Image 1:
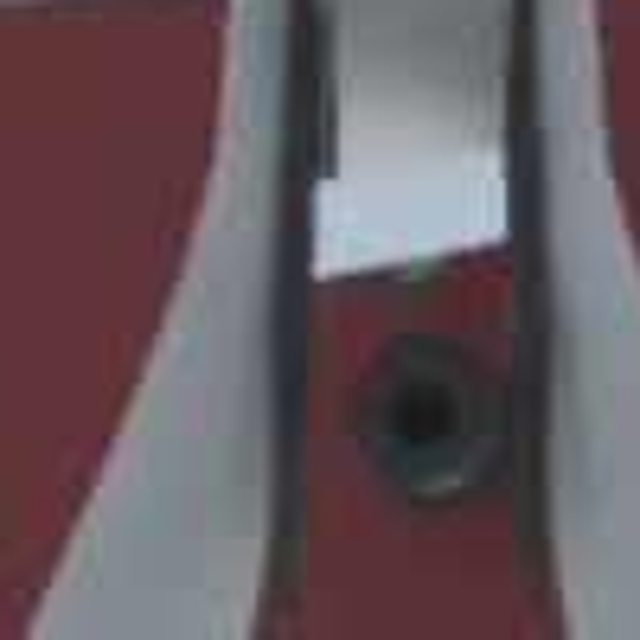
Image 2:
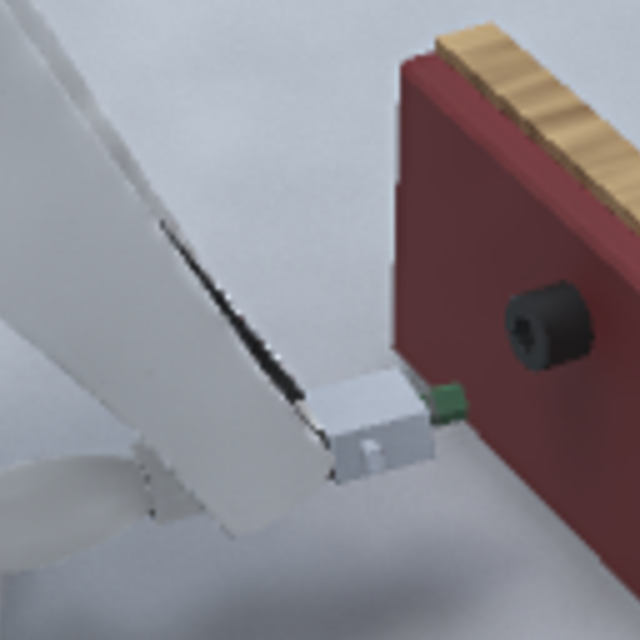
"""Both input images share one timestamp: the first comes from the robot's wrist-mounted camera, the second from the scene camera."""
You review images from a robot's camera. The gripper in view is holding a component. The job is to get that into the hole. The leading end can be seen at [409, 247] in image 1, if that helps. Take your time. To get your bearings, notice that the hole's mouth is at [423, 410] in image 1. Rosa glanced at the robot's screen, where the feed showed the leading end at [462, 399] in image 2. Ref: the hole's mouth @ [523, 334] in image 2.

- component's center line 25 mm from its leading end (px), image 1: [411, 33]
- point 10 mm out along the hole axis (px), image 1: [383, 362]
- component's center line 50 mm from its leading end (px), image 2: [22, 517]
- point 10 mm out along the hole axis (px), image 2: [445, 359]
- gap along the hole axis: 7.1 mm
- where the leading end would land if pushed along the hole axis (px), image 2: [517, 382]
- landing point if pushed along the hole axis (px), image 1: [436, 283]

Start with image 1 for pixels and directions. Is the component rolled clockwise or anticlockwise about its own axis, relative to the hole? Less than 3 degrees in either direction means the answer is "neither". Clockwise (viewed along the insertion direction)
anticlockwise

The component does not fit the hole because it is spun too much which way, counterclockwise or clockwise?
counterclockwise

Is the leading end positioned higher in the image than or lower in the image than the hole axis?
higher

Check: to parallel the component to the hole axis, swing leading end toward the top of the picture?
yes

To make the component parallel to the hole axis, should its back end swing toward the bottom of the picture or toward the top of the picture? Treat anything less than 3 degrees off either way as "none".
down

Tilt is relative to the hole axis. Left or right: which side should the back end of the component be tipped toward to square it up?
Left

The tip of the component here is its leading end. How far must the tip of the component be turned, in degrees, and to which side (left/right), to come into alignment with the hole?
12 degrees, right

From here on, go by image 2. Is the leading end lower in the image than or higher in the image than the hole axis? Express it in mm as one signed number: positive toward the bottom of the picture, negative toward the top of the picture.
4.8

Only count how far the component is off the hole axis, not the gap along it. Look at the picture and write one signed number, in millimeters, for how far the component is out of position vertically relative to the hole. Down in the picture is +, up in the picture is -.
+4.8 mm
